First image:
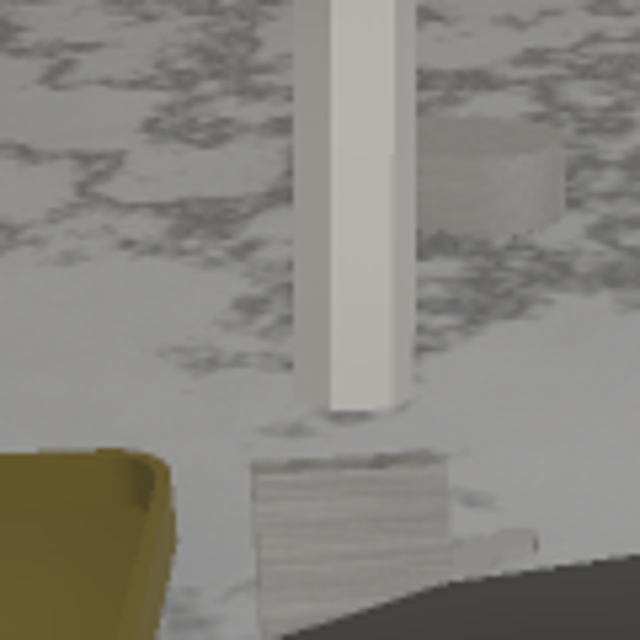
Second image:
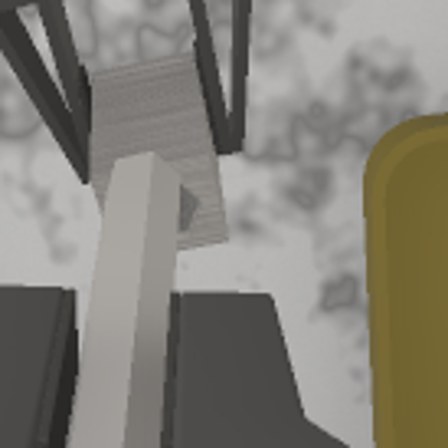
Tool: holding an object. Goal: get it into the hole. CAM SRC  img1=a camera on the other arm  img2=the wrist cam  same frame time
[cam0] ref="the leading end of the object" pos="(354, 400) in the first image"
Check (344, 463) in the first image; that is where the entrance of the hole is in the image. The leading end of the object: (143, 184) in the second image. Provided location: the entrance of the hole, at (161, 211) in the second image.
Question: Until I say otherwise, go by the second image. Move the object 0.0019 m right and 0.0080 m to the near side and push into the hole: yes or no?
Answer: No. That move goes the wrong way. Swing the object's tail end 4° right and 7° to the far side, pivoting on its tip. Twist it 3° clockwise, as seen from its tail end. Shift the object 0.0019 m right and 0.0080 m to the far side. Then guide it straight in.
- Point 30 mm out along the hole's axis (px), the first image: (322, 90)
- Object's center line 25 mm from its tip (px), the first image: (355, 68)
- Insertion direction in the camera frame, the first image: [0.06, 1.00, 0.04]
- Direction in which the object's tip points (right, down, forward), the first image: [0.01, 0.98, 0.17]
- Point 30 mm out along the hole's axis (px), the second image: (171, 376)
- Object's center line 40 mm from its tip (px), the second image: (120, 391)
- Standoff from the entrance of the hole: 0.0055 m
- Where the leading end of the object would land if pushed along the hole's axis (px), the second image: (142, 158)
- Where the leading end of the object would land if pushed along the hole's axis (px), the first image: (358, 471)
